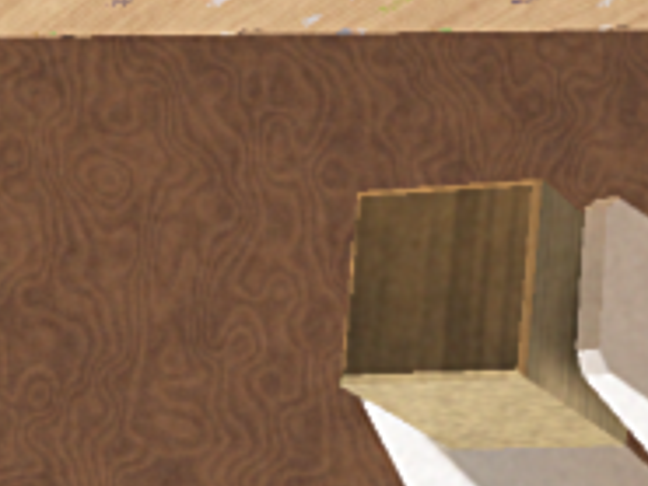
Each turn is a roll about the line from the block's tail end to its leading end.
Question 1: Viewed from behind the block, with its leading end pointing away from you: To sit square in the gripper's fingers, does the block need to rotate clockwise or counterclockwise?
Clockwise
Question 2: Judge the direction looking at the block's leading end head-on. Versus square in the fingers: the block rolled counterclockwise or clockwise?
Clockwise
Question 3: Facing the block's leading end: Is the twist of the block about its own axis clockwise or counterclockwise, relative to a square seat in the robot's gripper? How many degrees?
4.6° clockwise
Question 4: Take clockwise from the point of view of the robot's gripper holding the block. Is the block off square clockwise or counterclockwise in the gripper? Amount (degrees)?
4.6° counterclockwise
